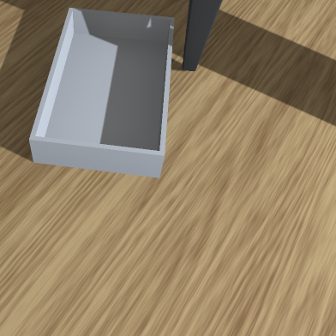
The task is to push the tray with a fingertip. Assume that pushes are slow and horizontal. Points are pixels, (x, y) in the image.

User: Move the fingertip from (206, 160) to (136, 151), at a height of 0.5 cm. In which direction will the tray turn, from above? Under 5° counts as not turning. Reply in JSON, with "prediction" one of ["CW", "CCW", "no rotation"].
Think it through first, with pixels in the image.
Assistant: In the image, it goes mostly left.
The center of mass is at (109, 88).
The push's line passes below the center of mass.
Pushing left, below the center of mass, turns it clockwise.
Answer: {"prediction": "CW"}
